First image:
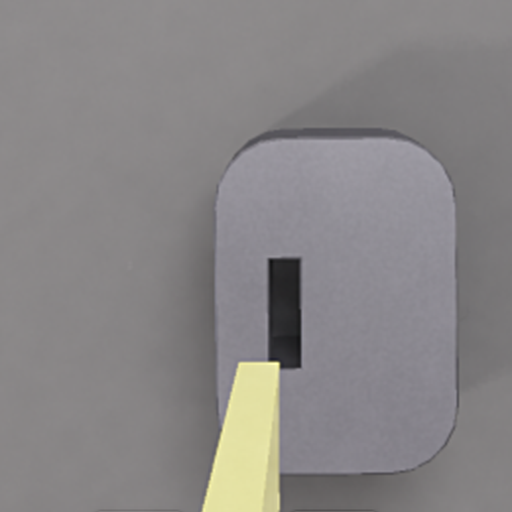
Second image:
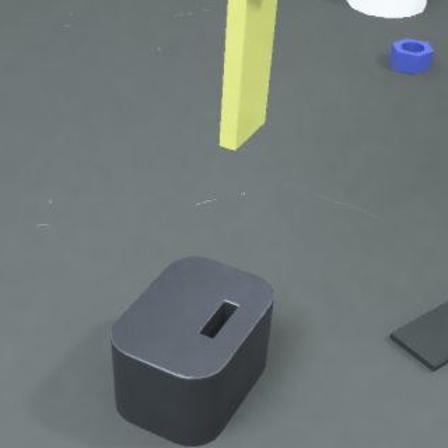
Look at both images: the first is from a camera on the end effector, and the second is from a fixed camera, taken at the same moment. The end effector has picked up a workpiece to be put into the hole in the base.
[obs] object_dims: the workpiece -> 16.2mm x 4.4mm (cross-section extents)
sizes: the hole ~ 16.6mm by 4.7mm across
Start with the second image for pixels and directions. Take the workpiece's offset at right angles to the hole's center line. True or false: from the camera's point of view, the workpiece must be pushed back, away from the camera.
False
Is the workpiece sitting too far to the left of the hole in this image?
No
